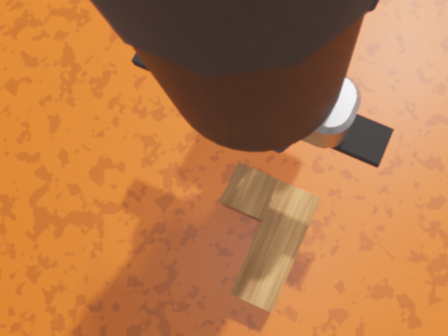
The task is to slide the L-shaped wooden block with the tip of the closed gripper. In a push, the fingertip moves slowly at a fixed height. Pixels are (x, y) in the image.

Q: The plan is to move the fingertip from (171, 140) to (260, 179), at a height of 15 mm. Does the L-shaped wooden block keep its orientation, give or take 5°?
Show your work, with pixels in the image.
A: In the image, it goes mostly right.
The center of mass is at (269, 230).
The push's line passes above the center of mass.
Pushing right, above the center of mass, turns it clockwise.
Answer: No.
